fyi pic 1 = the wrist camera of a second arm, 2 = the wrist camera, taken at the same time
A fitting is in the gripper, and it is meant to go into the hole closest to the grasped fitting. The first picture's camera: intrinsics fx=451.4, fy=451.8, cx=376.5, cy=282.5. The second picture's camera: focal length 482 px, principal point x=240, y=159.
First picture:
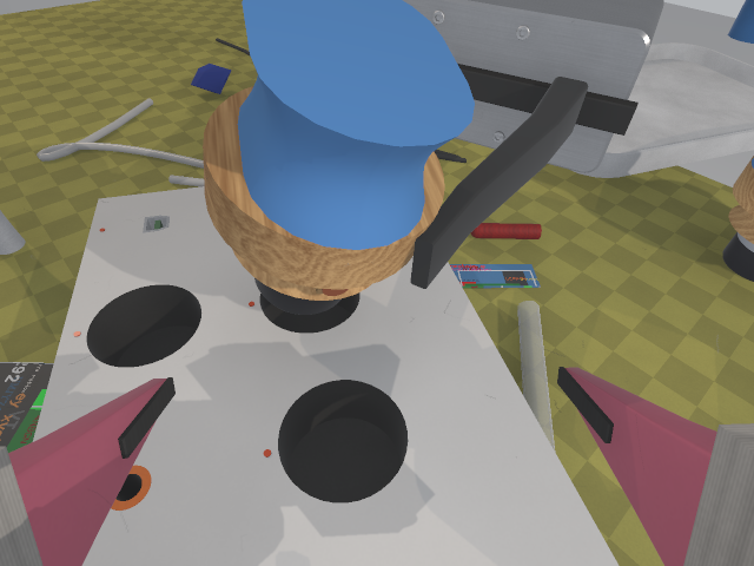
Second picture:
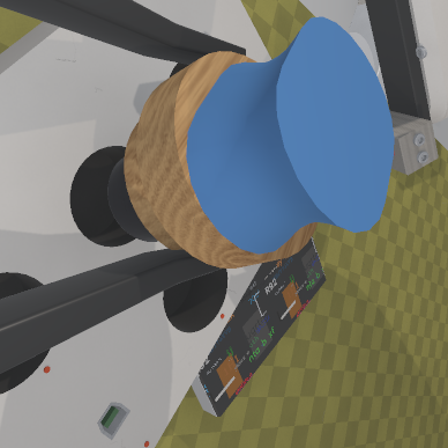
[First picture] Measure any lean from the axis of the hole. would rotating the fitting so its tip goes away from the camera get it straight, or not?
no

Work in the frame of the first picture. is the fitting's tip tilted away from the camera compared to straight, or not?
yes

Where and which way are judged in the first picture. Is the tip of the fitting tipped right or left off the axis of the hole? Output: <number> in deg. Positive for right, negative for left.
-12

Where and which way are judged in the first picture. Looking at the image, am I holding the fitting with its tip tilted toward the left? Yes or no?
Yes

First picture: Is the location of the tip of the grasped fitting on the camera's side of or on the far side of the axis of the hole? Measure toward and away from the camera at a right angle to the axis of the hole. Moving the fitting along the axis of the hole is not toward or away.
camera's side

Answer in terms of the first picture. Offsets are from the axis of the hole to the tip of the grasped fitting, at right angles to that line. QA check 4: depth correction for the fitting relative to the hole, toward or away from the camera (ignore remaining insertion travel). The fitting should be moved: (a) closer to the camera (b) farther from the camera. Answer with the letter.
b
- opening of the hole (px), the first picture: x=310, y=294
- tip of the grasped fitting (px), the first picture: x=301, y=276
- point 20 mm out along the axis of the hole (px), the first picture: x=306, y=251
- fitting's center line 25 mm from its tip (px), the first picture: x=314, y=226
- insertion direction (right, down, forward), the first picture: [-0.03, 0.71, 0.71]
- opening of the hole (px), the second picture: x=117, y=196
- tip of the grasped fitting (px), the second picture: x=145, y=197
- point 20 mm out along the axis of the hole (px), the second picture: x=151, y=199
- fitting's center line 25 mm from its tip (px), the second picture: x=194, y=177
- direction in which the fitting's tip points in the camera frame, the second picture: [-0.72, 0.29, 0.63]
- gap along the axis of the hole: 11.7 mm
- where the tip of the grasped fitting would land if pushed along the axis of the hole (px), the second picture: x=125, y=195
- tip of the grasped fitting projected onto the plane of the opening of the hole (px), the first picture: x=304, y=300

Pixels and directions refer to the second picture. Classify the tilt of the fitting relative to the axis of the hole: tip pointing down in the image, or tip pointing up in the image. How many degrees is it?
17° down

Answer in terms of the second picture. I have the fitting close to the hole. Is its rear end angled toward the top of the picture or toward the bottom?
Top
